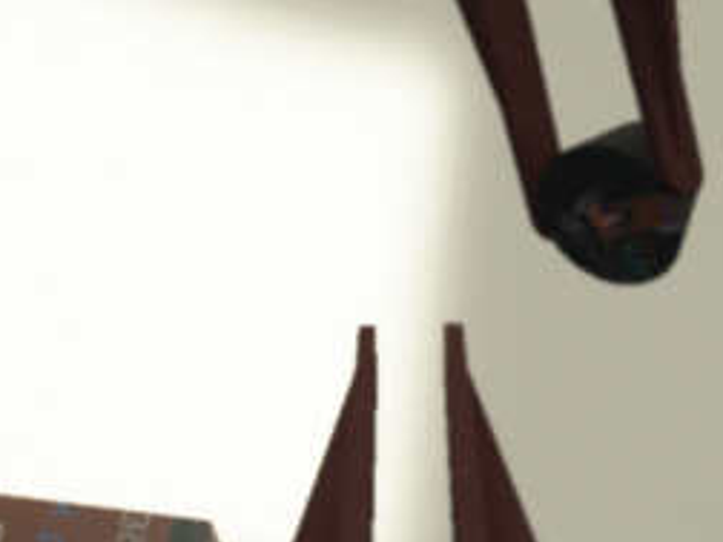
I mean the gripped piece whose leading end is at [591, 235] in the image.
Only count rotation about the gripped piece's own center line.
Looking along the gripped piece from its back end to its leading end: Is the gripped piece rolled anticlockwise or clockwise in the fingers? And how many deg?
8° anticlockwise
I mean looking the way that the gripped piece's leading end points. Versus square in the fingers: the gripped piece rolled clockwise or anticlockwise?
Anticlockwise
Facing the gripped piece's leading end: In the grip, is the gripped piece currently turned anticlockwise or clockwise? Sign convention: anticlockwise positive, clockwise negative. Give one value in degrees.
-8
